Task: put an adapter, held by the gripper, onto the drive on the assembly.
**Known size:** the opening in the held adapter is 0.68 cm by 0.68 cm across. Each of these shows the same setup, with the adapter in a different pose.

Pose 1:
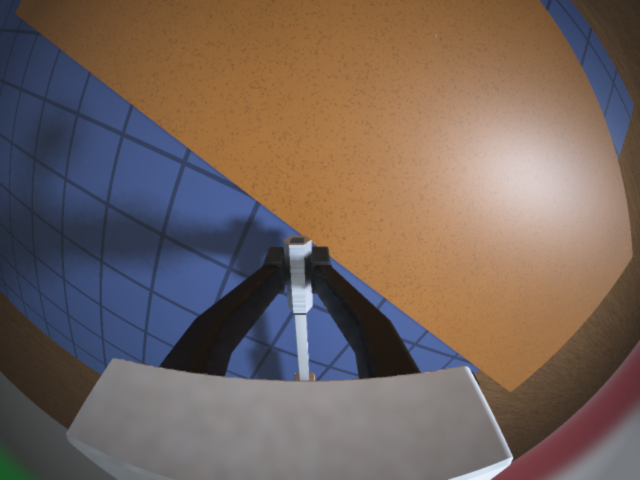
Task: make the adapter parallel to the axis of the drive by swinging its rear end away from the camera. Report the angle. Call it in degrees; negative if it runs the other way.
0
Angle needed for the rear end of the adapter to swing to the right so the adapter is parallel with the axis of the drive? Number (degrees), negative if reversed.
0
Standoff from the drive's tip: 3.2 mm

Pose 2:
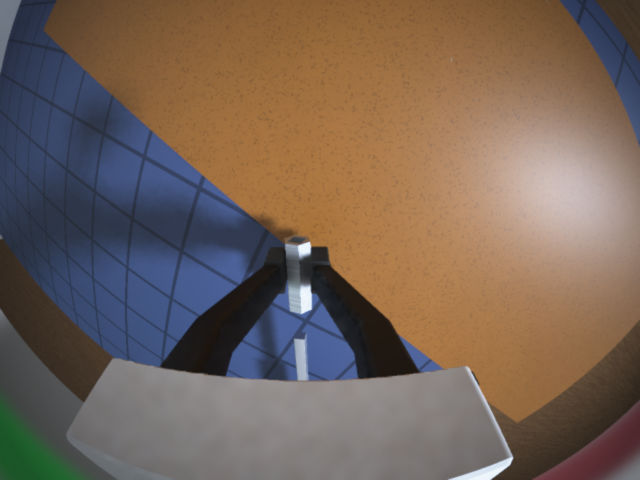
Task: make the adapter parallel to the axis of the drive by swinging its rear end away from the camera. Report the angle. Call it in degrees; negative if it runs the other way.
0
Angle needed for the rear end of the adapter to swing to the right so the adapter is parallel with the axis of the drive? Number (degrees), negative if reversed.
0
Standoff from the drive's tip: 20.8 mm

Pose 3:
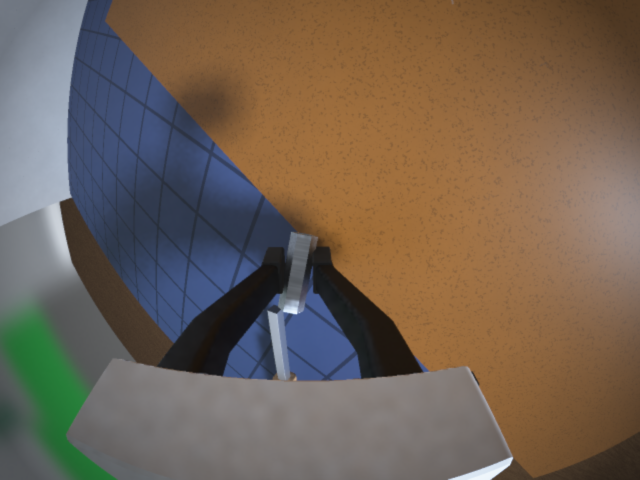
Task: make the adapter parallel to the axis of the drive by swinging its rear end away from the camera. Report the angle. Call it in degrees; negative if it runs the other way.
-16
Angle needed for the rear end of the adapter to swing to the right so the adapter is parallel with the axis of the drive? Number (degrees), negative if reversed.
-14
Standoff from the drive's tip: 4.2 mm

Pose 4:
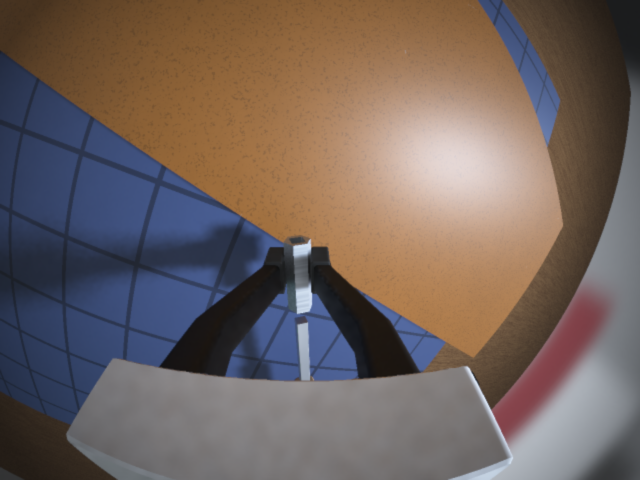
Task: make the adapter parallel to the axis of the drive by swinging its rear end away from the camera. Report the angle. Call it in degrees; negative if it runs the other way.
0
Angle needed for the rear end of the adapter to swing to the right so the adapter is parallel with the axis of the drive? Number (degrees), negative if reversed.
0
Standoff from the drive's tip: 9.8 mm

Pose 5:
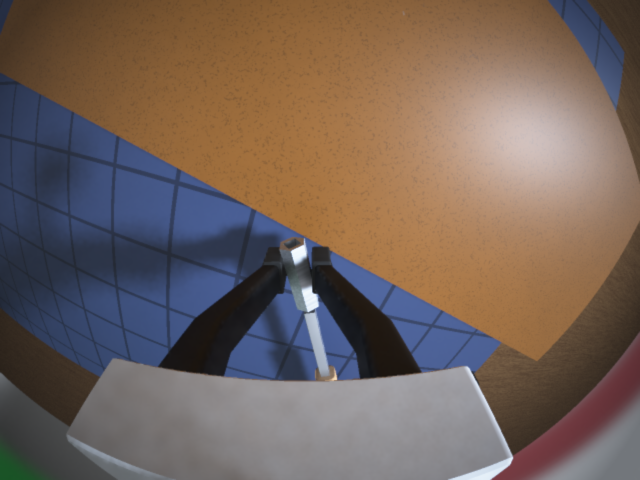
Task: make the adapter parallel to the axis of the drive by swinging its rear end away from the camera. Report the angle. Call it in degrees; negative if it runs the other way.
4
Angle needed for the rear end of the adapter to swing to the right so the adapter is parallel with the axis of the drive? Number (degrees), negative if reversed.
1
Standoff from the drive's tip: 4.2 mm

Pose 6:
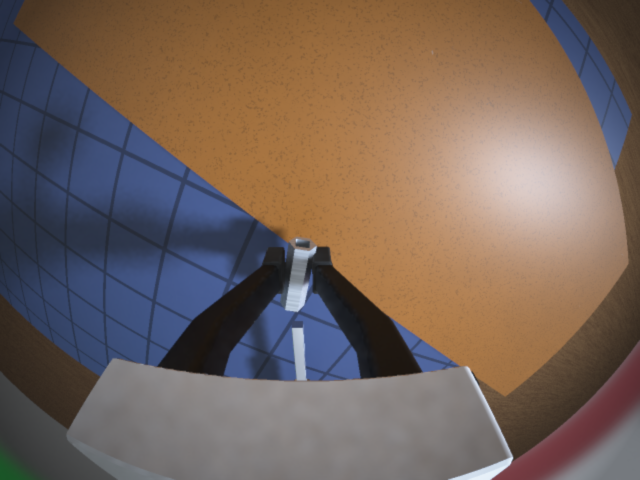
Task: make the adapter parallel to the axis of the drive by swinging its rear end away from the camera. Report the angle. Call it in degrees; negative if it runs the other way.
8
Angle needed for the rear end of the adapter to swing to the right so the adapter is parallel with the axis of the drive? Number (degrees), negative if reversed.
-10
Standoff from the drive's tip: 13.9 mm

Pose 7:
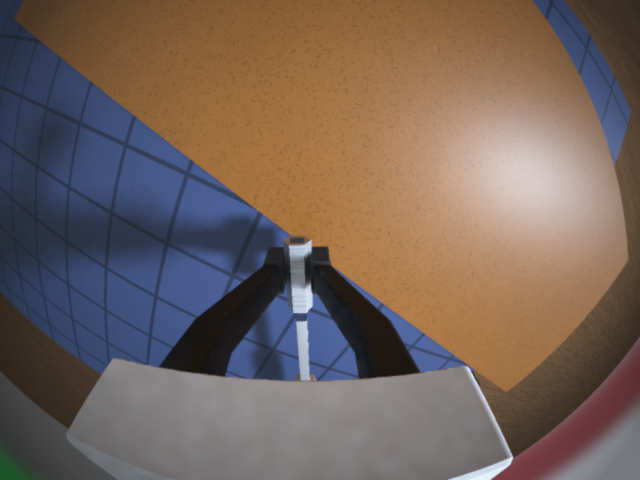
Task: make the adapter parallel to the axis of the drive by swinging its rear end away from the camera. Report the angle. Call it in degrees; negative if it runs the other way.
0
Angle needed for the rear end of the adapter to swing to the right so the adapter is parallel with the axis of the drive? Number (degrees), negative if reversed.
0
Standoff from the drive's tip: 10.5 mm

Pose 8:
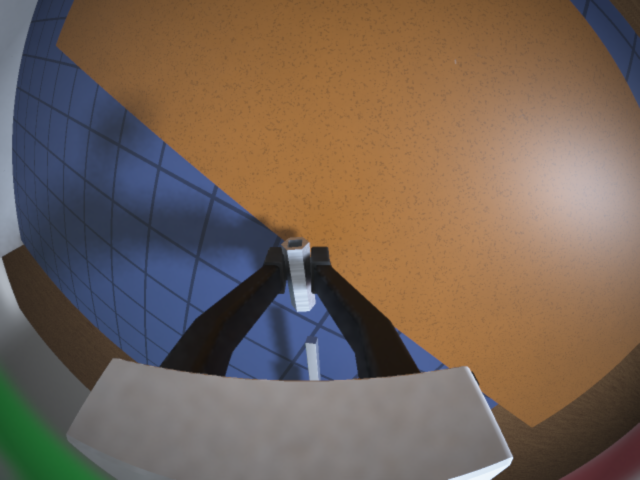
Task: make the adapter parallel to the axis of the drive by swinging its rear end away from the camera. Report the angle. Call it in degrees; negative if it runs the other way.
7
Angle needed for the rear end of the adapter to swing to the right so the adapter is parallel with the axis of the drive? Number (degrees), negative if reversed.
2
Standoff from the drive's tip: 25.1 mm
